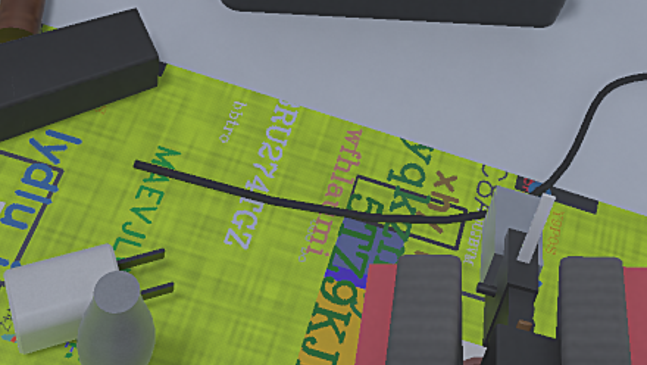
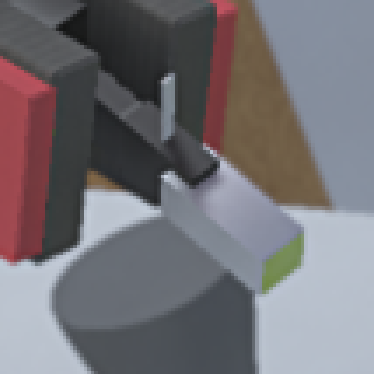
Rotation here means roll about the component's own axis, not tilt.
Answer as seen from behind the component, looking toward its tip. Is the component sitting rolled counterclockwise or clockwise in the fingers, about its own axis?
clockwise
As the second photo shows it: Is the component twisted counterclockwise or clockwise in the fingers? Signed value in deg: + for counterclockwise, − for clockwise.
+17.3
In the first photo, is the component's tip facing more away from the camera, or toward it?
away
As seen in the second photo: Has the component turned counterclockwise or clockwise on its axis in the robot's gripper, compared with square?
counterclockwise
